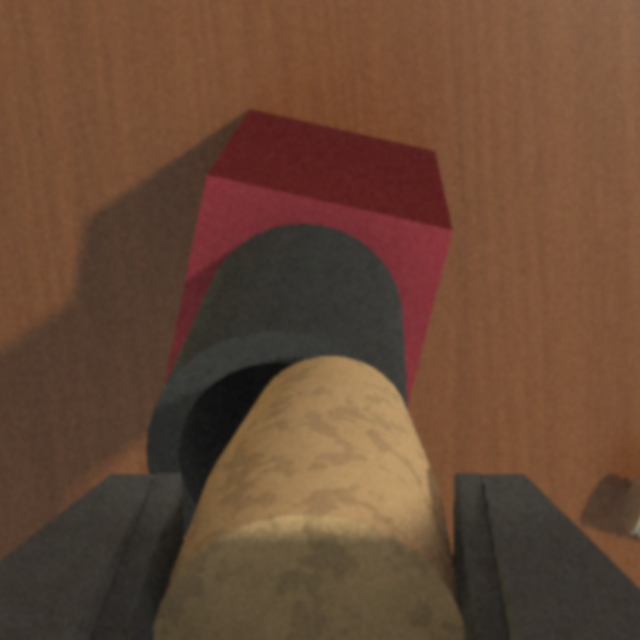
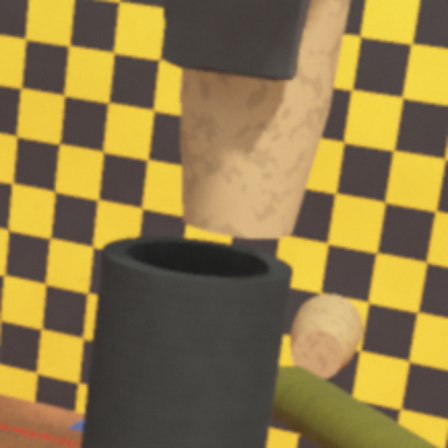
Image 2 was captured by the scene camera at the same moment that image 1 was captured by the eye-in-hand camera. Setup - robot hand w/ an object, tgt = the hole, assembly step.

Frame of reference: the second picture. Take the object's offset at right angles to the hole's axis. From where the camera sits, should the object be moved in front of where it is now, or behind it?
behind

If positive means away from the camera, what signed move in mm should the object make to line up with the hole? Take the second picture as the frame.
+7.7 mm

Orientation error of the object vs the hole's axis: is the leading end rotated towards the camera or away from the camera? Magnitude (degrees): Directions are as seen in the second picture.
0°
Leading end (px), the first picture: [331, 429]
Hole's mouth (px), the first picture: [278, 455]
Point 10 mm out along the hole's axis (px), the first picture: [270, 500]
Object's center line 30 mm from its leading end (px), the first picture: [315, 596]
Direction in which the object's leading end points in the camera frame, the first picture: [0.00, -0.23, 0.97]
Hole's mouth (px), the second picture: [197, 258]
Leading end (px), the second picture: [237, 225]
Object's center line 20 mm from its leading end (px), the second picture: [255, 91]
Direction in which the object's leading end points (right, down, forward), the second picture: [-0.10, 0.93, 0.36]
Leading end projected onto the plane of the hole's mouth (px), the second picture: [230, 273]
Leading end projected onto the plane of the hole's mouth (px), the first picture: [333, 399]
